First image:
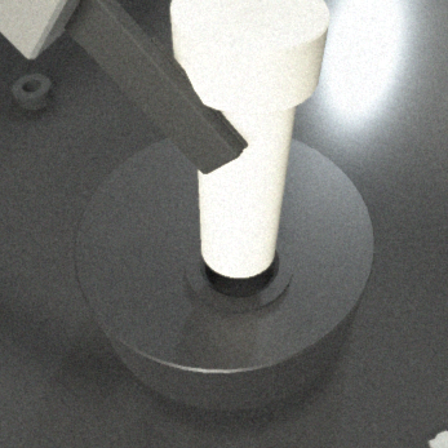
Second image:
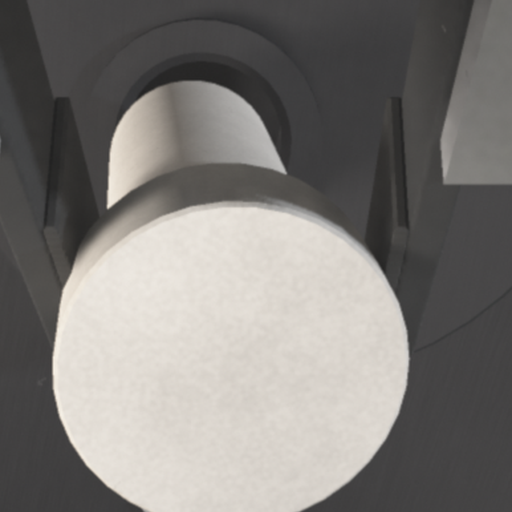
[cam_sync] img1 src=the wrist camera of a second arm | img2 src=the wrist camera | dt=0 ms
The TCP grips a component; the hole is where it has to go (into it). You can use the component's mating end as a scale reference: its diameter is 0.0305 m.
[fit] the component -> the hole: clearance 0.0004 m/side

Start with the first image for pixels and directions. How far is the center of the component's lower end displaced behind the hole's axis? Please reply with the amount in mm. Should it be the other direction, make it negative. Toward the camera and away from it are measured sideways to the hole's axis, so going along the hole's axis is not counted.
-1.7
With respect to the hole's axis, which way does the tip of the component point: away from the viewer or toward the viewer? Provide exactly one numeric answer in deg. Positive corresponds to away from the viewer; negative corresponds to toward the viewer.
-5
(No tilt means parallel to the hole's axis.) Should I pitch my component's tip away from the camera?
Yes.
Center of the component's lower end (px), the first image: x=238, y=248
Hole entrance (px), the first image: x=239, y=262
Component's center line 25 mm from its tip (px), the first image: x=240, y=204
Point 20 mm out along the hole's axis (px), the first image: x=238, y=235
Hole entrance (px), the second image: x=203, y=142
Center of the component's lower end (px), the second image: x=191, y=162
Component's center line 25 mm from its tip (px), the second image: x=199, y=200
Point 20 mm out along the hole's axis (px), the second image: x=197, y=167
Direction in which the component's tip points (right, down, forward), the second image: [-0.11, -0.38, 0.92]
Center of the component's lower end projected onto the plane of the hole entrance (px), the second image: x=195, y=145
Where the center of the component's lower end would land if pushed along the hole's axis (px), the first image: x=239, y=265
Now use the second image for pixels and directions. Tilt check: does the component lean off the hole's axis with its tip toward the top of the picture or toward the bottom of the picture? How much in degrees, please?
1 deg up
